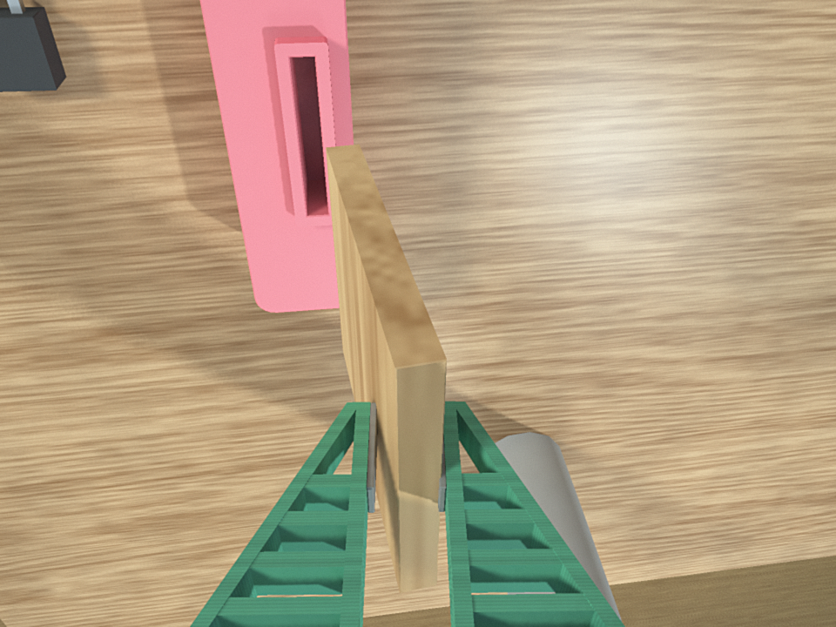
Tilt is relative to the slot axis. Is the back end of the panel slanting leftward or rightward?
It slants rightward.
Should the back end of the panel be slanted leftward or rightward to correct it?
It should be slanted leftward.
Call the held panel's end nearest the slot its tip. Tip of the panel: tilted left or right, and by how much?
Left by 6.4°
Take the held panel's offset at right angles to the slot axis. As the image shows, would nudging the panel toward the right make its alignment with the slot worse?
Yes
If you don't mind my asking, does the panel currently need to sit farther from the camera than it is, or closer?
farther
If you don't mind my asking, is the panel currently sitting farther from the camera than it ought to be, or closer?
closer
